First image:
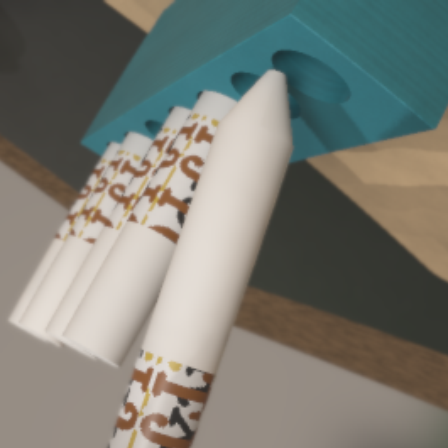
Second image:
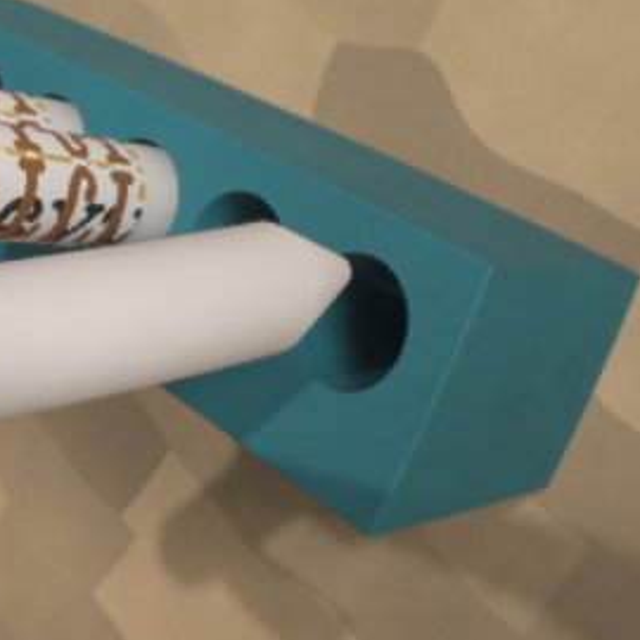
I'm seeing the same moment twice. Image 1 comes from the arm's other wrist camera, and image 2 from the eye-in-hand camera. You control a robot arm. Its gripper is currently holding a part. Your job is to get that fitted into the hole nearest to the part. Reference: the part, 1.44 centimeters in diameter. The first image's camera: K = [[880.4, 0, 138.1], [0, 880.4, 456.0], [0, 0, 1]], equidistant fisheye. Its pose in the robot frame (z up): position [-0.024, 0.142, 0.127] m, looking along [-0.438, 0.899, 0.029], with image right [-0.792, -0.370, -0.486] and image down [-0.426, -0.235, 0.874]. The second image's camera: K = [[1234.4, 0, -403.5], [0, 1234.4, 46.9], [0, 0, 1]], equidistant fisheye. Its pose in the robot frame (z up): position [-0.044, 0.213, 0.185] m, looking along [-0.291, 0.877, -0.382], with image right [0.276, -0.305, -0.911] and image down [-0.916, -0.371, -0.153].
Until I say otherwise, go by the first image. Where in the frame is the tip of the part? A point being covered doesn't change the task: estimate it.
[276, 73]
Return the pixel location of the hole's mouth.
[310, 77]
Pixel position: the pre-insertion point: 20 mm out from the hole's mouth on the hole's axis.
[261, 164]
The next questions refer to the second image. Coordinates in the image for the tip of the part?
[338, 271]
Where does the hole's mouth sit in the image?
[350, 322]
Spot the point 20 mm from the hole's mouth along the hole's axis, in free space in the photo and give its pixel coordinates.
[253, 322]
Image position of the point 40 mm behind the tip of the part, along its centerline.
[76, 327]
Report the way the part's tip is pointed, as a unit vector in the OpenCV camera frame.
[0.96, -0.03, 0.29]
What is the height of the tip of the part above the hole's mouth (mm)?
2.3 mm
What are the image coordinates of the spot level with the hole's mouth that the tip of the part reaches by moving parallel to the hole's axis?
[348, 272]
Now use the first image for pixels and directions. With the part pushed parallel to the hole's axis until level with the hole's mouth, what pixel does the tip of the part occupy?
[282, 64]
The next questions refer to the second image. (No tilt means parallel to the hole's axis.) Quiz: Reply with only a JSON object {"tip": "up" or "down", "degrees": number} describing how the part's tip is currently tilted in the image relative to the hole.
{"tip": "up", "degrees": 10}
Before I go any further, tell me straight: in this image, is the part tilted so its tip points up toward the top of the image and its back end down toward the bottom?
Yes
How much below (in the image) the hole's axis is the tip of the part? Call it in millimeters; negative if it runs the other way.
-5.8
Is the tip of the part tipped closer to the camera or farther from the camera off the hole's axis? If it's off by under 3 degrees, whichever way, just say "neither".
Closer
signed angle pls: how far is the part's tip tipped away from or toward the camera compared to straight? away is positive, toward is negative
-7°
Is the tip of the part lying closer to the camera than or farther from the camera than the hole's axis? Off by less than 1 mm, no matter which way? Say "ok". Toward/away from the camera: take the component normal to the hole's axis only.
ok
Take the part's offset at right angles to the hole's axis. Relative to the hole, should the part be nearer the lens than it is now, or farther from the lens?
Nearer
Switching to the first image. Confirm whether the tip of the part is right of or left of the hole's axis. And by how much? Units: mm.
Left, 5.7 mm
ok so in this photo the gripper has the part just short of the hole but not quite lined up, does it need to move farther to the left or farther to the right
farther to the right
